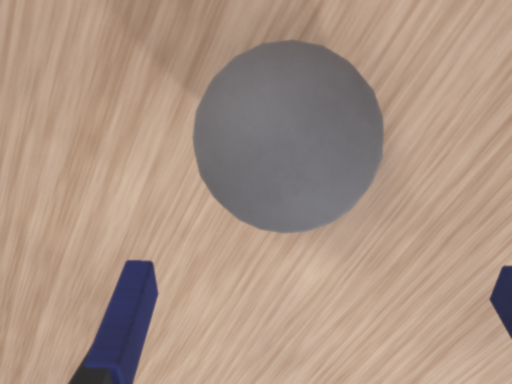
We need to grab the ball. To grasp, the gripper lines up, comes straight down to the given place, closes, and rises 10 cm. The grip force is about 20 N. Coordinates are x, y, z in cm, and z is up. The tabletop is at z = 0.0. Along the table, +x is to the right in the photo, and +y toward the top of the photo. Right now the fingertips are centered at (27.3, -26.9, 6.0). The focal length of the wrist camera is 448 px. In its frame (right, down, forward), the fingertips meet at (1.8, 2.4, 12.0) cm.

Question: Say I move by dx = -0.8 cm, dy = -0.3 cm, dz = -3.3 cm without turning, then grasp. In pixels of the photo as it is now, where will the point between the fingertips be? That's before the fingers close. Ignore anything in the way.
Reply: (288, 216)

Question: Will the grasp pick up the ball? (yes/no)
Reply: no
